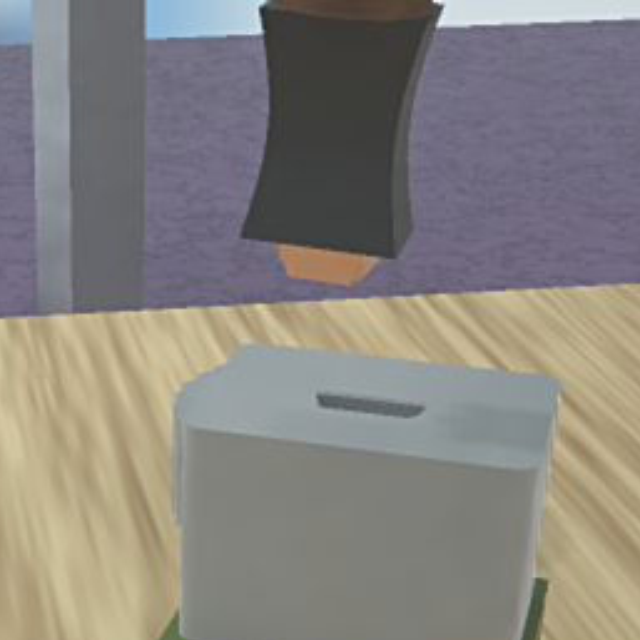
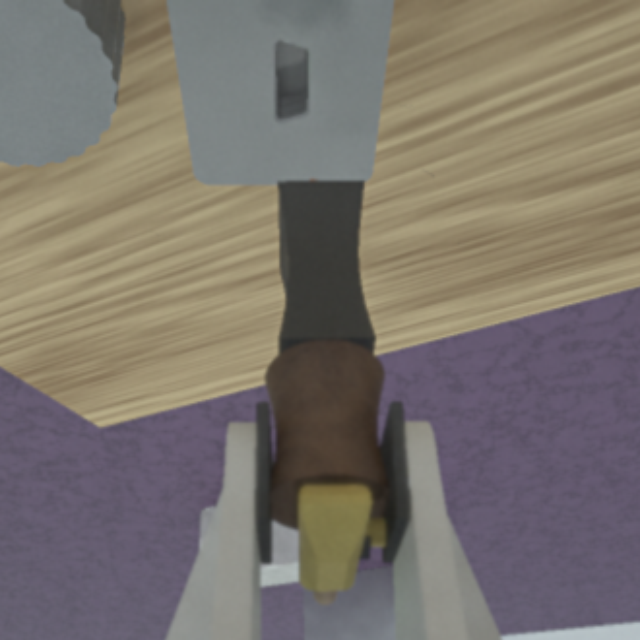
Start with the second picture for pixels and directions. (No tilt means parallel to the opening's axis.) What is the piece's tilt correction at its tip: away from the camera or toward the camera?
The tip needs 3° toward the camera.
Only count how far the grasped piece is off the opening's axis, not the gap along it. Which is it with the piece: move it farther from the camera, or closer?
Move it closer to the camera, 7 mm.
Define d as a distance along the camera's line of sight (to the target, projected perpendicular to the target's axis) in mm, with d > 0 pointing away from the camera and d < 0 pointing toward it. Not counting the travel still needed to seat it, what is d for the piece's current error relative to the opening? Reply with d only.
7
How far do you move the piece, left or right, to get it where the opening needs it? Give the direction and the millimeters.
4 mm left
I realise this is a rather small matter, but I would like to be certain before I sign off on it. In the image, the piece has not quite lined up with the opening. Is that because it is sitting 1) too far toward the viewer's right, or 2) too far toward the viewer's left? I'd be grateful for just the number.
1
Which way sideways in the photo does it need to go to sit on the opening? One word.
left
